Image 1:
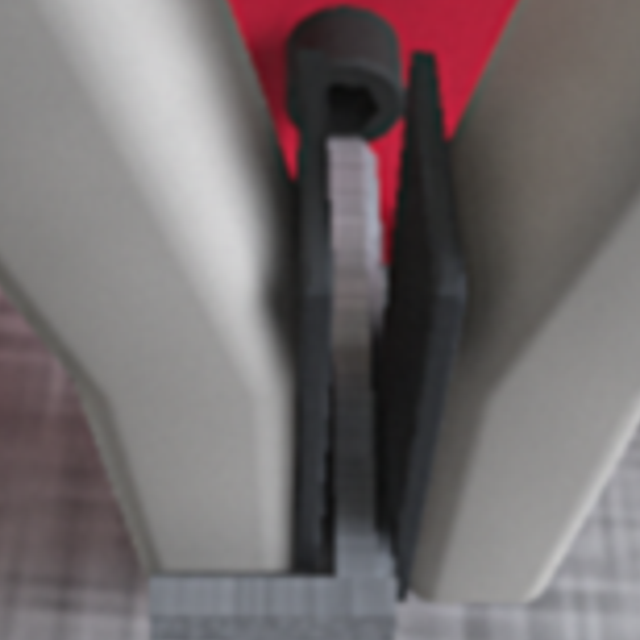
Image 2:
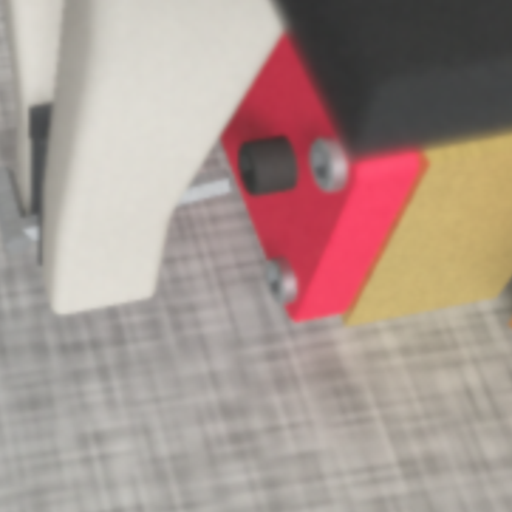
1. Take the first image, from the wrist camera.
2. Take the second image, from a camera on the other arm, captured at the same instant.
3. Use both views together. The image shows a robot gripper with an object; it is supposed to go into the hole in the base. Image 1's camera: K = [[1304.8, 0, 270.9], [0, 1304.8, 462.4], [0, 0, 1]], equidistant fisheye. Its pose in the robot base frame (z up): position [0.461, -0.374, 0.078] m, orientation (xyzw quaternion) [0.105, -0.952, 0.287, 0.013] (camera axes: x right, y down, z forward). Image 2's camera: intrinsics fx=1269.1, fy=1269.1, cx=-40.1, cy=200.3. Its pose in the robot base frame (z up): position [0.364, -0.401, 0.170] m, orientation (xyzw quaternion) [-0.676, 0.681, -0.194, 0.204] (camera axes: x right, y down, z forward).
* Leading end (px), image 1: [343, 153]
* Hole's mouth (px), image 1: [345, 108]
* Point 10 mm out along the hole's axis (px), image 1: [352, 219]
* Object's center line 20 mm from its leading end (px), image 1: [351, 430]
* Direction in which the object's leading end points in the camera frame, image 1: [0.01, -0.90, 0.44]
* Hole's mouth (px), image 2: [246, 169]
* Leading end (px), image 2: [227, 180]
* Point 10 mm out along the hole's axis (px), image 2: [177, 182]
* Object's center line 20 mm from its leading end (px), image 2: [89, 214]
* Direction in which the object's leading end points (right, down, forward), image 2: [0.97, -0.24, -0.01]
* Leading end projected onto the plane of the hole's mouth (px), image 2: [244, 177]
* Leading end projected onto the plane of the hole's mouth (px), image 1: [342, 129]
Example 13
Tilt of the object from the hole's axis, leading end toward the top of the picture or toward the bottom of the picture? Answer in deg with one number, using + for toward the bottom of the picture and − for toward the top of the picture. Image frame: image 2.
-4
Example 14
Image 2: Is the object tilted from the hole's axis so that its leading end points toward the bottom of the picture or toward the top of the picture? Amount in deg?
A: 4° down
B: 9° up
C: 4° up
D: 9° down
C
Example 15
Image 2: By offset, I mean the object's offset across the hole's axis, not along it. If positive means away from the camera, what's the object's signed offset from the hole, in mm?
+1.6 mm
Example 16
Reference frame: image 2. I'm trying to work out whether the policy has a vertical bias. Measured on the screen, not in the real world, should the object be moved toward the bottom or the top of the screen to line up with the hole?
Top
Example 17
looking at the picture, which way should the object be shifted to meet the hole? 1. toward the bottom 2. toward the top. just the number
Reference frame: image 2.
2
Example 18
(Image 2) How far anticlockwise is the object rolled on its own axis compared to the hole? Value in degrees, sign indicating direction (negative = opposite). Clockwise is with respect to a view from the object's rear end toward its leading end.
5
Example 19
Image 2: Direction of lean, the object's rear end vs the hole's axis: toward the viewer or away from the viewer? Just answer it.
Away
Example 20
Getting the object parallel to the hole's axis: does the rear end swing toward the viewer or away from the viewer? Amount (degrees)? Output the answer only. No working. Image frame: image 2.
Toward, 6°
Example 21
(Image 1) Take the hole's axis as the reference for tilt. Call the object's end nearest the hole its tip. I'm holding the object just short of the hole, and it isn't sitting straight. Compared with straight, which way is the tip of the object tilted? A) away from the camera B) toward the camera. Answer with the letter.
B
